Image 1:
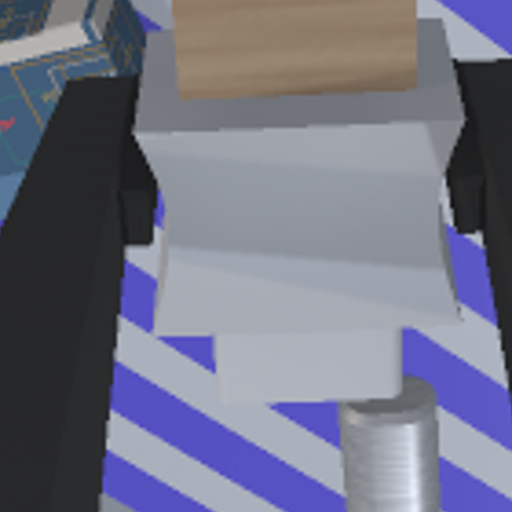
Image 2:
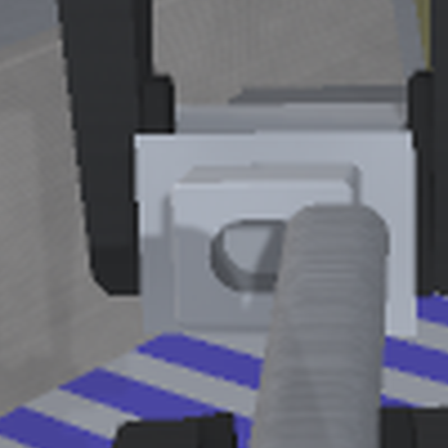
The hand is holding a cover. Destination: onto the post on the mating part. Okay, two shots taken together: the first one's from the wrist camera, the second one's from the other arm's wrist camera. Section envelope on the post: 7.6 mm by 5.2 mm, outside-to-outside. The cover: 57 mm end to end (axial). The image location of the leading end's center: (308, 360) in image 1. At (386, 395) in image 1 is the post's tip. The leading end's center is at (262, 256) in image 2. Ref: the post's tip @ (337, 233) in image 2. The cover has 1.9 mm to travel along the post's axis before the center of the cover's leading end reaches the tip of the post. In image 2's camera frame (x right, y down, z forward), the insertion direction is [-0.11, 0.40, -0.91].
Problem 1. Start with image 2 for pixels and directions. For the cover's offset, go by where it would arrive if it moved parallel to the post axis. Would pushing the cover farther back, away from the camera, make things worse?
Yes
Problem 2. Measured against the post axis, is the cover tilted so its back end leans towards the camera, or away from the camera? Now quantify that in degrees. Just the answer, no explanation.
Away, 9 deg
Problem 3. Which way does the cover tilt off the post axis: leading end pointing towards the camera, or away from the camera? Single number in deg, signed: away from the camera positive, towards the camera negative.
-9
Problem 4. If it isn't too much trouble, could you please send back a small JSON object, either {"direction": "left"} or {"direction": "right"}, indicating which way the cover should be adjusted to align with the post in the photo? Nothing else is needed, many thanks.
{"direction": "right"}
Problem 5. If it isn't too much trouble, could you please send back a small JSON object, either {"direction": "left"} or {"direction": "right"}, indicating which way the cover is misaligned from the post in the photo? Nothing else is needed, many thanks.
{"direction": "left"}
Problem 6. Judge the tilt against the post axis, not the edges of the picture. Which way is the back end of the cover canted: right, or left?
It's canted right.
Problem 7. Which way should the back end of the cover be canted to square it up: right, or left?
It should be canted left.
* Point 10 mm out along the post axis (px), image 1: (380, 300)
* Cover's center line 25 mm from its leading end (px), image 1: (296, 66)
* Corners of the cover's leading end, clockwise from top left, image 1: (220, 322), (392, 315), (402, 400), (217, 407)
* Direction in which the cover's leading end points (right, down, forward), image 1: [0.07, 0.91, 0.40]
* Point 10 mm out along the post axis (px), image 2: (342, 186)
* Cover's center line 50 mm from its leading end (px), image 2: (327, 149)
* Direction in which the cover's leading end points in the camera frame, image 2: [-0.17, 0.24, -0.96]
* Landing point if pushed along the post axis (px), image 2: (260, 266)
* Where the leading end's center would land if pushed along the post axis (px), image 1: (310, 377)
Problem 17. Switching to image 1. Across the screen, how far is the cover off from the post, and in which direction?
5.7 mm to the left
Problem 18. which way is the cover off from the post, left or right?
left
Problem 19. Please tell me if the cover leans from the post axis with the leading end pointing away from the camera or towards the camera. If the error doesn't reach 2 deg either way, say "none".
Towards
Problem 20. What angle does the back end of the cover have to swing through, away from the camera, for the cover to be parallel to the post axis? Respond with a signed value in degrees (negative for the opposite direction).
-10
